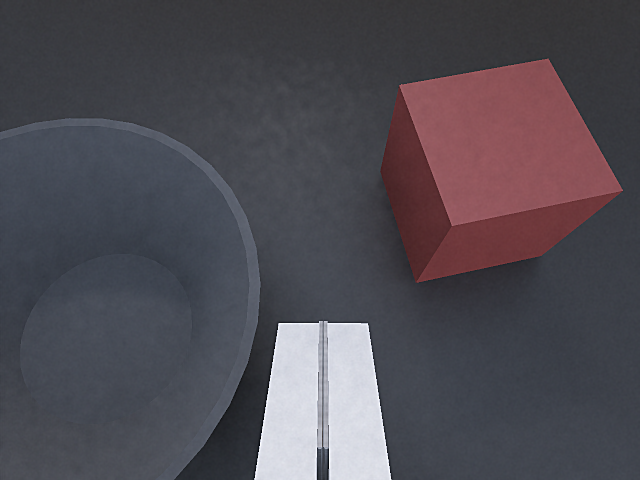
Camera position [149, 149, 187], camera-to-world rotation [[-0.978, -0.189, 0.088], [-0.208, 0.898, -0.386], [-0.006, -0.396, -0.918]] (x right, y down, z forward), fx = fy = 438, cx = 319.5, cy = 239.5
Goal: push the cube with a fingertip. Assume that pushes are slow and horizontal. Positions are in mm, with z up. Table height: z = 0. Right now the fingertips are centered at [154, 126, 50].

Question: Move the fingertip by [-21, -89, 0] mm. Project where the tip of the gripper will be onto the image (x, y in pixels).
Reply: [424, 127]

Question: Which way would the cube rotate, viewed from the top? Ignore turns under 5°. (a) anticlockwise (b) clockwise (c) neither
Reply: b
